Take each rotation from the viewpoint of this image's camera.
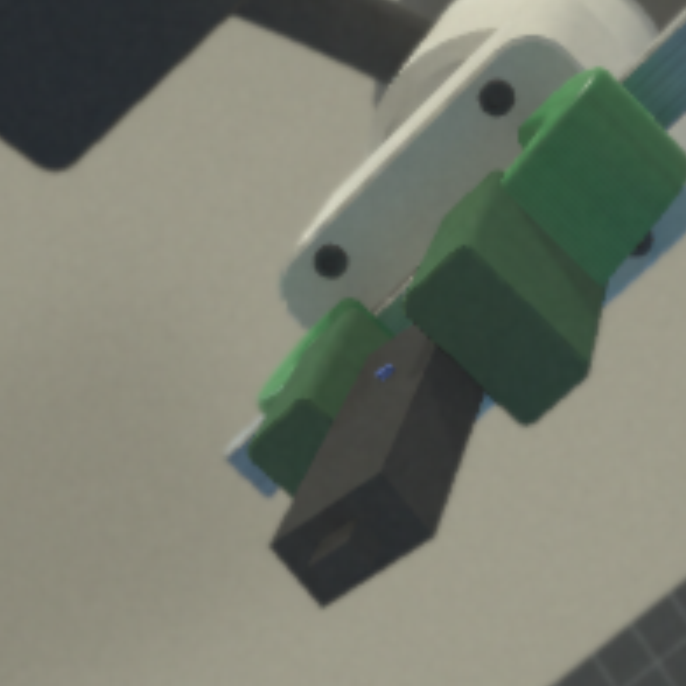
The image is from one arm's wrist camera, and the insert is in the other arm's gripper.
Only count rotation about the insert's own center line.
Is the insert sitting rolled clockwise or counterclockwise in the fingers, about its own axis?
clockwise
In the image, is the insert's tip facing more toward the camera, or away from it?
toward
